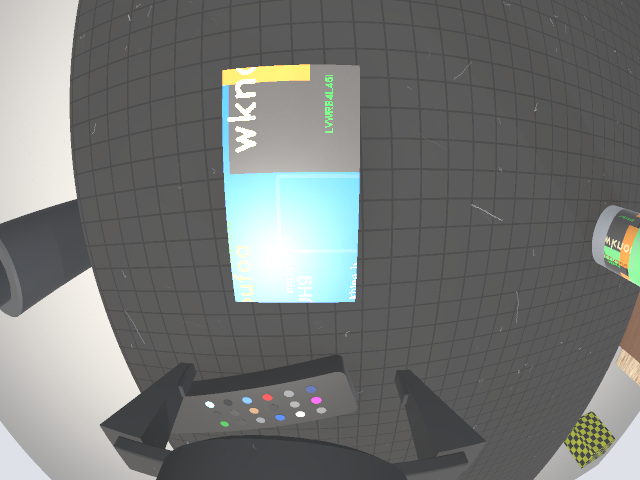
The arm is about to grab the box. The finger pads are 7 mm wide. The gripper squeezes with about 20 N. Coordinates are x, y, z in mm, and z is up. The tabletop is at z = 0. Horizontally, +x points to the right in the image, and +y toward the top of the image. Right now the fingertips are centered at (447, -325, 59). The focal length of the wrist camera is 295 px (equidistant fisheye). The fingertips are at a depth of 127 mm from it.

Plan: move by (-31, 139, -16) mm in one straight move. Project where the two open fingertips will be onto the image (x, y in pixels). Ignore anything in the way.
(121, 77) and (332, 57)

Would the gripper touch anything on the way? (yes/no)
yes

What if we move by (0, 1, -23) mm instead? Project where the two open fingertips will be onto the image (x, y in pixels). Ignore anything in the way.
(208, 339) and (385, 344)

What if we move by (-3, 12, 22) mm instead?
(166, 378) and (402, 389)
